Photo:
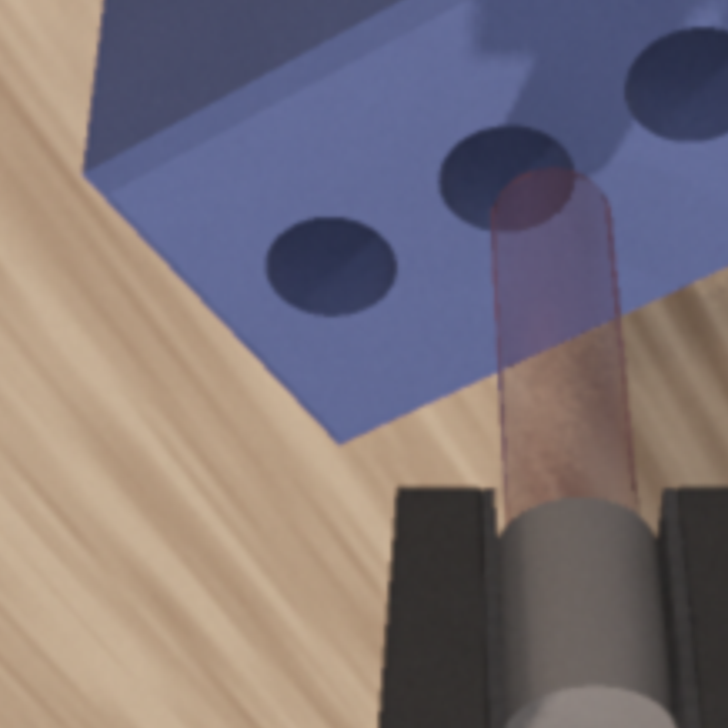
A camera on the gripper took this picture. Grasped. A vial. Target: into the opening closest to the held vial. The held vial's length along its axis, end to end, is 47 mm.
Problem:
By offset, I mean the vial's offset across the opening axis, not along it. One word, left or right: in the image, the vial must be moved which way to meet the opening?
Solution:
left
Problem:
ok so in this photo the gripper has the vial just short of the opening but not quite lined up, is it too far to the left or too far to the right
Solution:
too far to the right
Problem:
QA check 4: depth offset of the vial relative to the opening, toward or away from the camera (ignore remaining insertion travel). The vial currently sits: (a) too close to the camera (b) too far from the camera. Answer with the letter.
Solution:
a
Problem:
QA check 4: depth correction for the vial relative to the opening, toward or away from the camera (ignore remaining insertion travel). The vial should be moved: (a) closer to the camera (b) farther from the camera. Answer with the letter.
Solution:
b
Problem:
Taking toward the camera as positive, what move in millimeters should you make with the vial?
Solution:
-1.2 mm
